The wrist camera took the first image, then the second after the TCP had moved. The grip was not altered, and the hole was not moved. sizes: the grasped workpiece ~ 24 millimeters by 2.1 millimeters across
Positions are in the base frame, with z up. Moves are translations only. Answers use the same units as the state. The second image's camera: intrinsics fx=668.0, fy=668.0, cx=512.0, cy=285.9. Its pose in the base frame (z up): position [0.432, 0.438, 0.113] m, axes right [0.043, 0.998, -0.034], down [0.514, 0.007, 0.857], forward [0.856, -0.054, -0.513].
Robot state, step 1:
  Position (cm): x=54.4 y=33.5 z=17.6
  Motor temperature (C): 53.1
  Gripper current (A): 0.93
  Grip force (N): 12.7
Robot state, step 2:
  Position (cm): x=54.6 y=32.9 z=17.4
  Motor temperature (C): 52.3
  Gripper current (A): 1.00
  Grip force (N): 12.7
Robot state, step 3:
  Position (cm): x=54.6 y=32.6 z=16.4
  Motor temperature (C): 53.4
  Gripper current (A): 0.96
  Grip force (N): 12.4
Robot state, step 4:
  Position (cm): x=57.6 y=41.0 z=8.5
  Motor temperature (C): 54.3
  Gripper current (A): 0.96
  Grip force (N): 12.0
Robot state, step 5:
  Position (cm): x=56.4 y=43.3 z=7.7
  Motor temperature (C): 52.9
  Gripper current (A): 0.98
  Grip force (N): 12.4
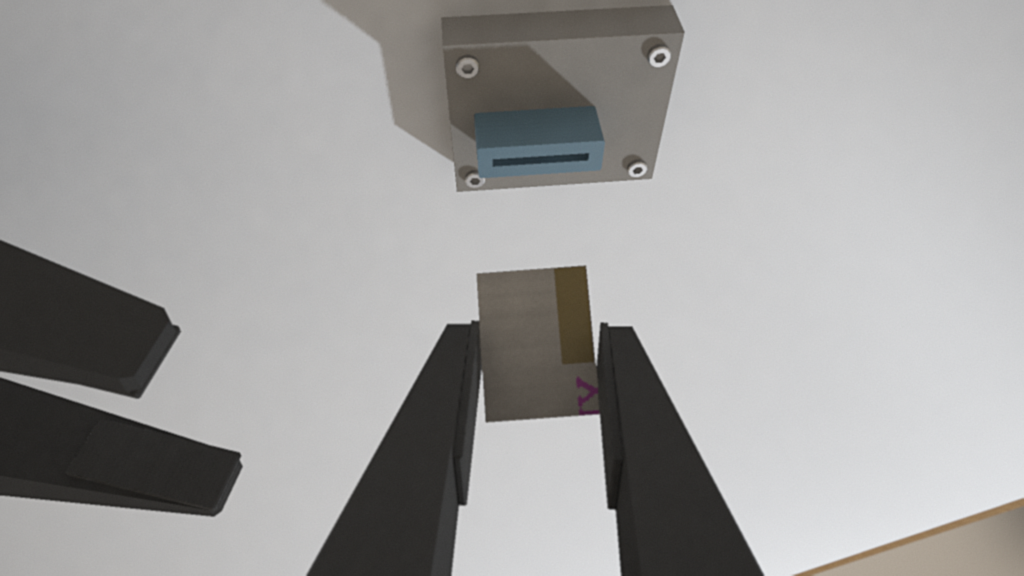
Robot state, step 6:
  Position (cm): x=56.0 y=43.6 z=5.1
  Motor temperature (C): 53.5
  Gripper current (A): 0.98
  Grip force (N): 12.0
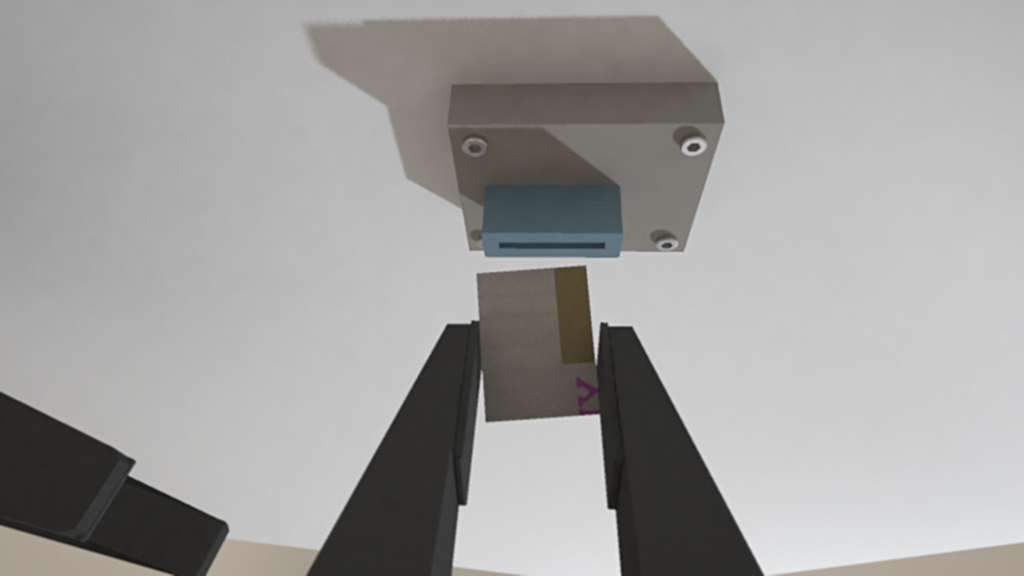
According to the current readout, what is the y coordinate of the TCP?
43.6

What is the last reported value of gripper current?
0.98 A

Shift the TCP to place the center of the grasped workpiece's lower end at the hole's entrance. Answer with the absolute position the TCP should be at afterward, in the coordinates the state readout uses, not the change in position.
x=56.4 y=44.1 z=4.2

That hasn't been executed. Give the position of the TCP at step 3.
x=54.6 y=32.6 z=16.4
